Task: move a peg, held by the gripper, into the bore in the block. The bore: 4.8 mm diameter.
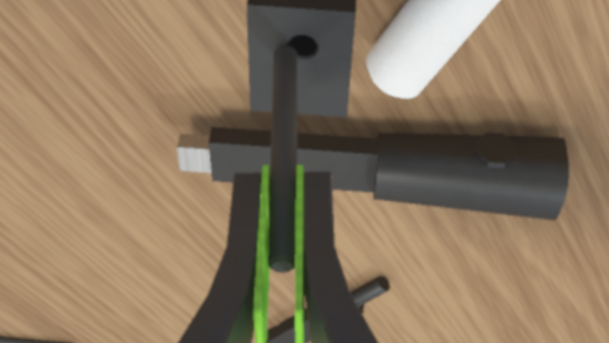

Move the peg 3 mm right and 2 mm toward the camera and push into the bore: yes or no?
No. Swing the peg's tail end 4° left, pivoting on its tip. Then make that move, and push it straight in.
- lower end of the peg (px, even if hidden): (285, 53)
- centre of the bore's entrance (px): (302, 47)
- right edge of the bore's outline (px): (316, 48)
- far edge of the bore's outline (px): (301, 57)
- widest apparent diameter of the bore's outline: 28 px
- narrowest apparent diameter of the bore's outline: 22 px
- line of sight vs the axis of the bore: 41°
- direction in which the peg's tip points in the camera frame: [-0.01, -0.80, 0.61]

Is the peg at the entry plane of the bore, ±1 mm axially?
yes
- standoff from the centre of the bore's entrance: 0 mm
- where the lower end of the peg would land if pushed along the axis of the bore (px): (285, 52)
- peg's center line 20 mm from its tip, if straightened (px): (274, 138)
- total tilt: 4°
